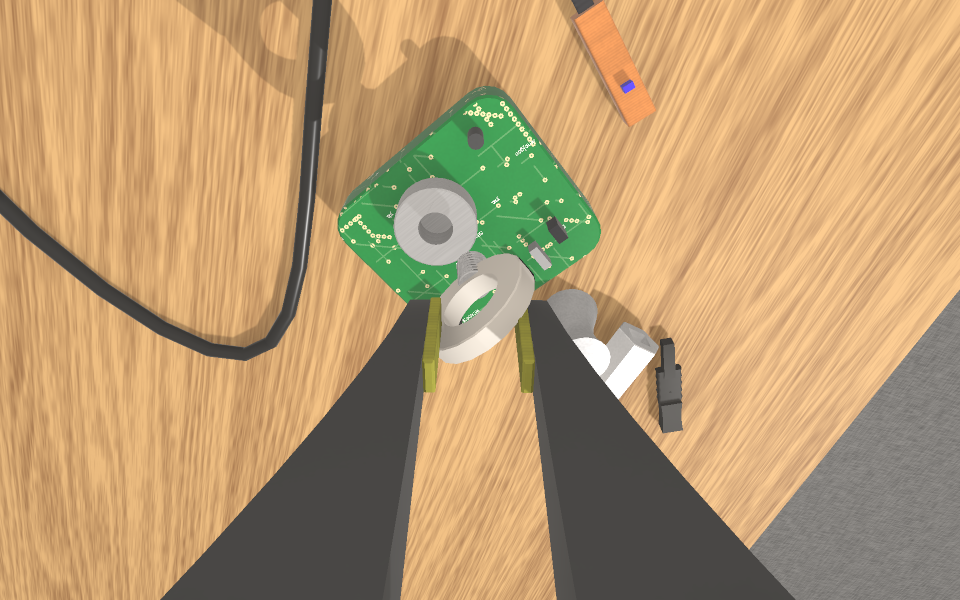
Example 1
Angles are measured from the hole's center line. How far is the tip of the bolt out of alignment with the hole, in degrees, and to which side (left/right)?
2.4 degrees, left
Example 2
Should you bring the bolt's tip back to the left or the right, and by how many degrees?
The right, 2.4°
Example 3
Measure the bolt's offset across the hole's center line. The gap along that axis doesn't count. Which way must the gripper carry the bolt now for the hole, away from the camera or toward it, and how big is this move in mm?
Toward the camera, 4.4 mm.
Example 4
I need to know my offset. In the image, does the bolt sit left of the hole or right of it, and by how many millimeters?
Right of it, 9.6 mm
